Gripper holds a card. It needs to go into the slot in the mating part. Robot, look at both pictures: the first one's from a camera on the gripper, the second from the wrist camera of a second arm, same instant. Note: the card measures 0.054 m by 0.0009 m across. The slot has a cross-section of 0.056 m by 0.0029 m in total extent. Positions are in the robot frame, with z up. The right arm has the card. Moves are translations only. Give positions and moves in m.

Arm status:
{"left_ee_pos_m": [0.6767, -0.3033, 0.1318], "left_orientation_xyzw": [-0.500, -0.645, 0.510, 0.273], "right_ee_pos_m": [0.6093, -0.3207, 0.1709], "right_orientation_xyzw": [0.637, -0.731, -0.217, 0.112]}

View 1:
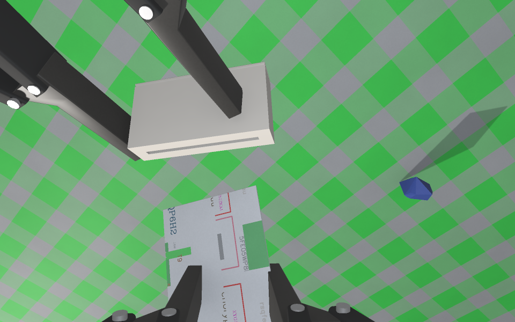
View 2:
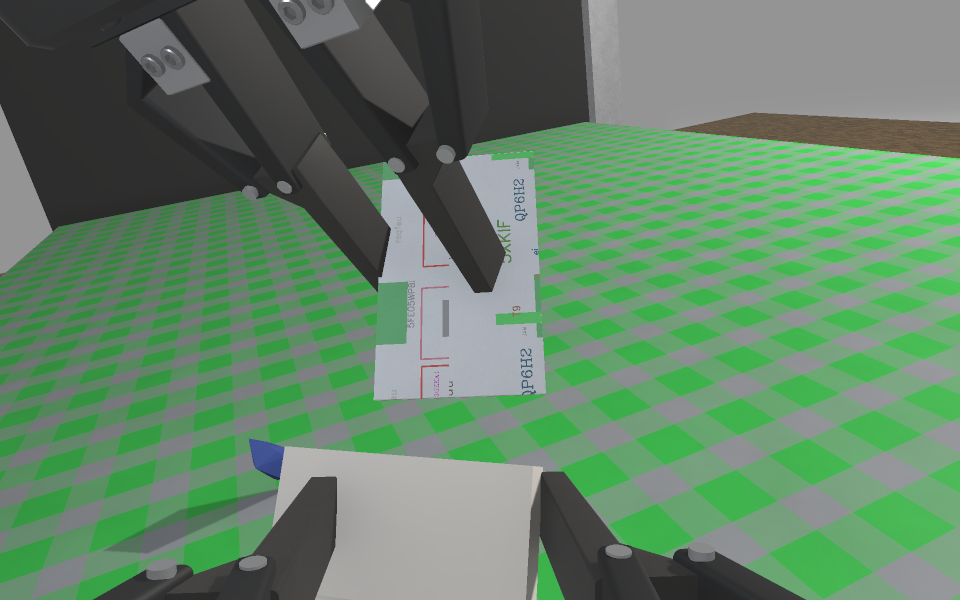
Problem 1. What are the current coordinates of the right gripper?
[0.6093, -0.3207, 0.1709]
